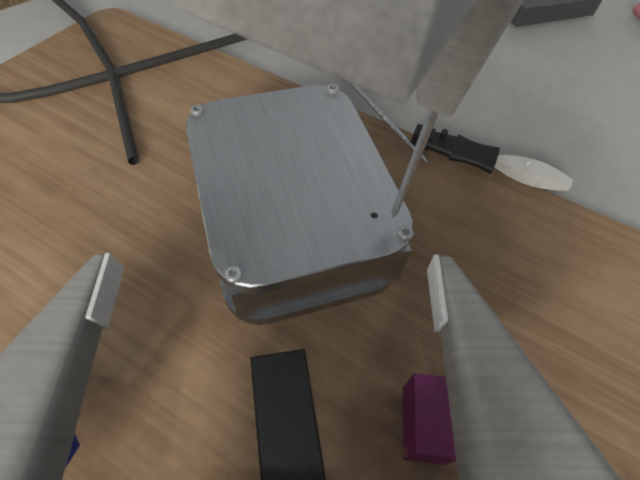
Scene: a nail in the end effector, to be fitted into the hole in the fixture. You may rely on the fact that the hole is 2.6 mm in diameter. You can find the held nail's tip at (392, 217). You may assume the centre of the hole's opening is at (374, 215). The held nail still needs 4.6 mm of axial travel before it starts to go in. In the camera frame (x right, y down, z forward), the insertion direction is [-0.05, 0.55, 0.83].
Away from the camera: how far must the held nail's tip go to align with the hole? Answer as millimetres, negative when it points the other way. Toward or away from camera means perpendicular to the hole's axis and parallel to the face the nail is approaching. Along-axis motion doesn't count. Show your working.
Bottom at (392, 217), hole at (374, 215)
Gap along the axis ≈ 4.6 mm
Pushed straight in, it lands at (390, 226)
Its miss has a component of 6.2 px closer to the camera
Scale that way ≈ 2.44 px/mm
Offset = 6.2 / 2.44 = 2.5 mm
So: 2.5
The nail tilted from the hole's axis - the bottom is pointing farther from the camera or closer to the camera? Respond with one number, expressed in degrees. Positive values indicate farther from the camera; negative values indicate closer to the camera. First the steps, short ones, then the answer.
Bottom at (392, 217)
30 mm back along its center line: (417, 153)
If it were straight, that would be at (415, 147)
The difference has a component of 4.8 px closer to the camera
At about 2.75 px/mm, that's 4.8 / 2.75 = 1.7 mm
Its rear end leans asin(1.7 / 30) = 3° that way, so its bottom points farther from the camera
So: 3
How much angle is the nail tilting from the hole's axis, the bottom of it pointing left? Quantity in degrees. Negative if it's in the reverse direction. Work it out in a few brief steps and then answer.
Bottom at (392, 217)
30 mm back along its center line: (417, 153)
If it were straight, that would be at (415, 147)
The difference has a component of 3.6 px right
At about 4.01 px/mm, that's 3.6 / 4.01 = 0.9 mm
Its rear end leans asin(0.9 / 30) = 2° that way, so its bottom points left
So: 2
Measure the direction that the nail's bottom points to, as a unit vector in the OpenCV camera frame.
[-0.06, 0.50, 0.87]
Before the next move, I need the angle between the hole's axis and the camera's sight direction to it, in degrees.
38 deg
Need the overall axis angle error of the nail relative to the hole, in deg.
4 deg
